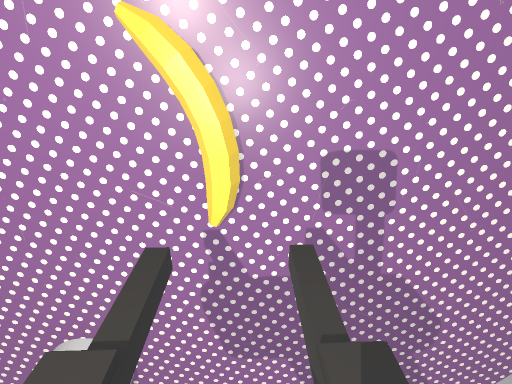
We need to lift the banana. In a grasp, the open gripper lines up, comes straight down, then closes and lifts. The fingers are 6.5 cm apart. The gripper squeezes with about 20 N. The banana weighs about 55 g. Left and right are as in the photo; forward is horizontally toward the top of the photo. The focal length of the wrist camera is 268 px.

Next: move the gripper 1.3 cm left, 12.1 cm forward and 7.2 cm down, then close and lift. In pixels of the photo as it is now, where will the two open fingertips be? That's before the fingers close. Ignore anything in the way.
[155, 21] and [261, 22]

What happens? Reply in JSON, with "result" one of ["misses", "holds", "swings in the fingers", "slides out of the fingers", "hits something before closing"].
{"result": "hits something before closing"}

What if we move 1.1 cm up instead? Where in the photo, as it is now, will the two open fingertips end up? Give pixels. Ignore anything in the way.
[166, 269] and [291, 266]
